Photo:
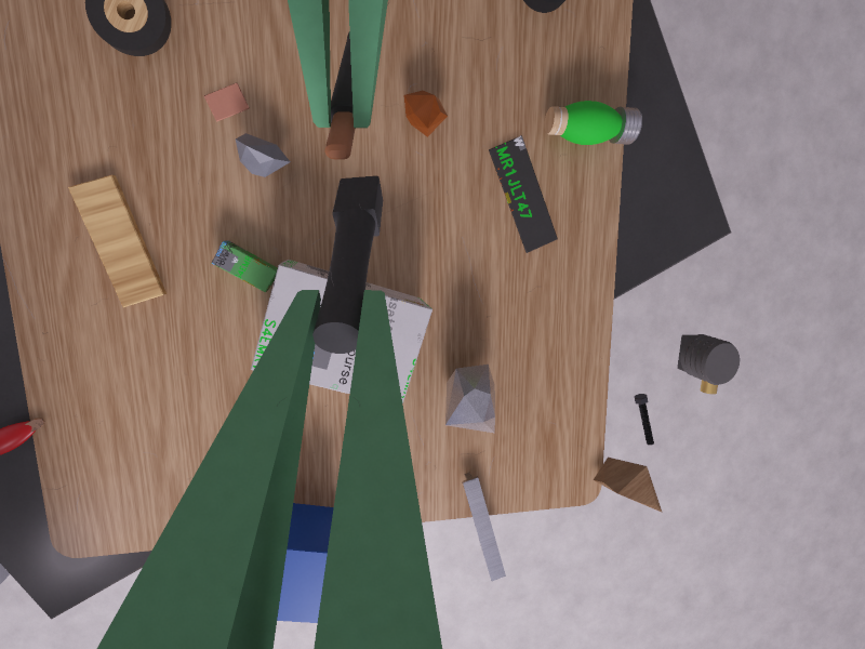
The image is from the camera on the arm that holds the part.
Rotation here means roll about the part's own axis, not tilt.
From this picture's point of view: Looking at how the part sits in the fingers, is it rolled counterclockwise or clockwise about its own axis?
counterclockwise
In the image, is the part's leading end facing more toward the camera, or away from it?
away
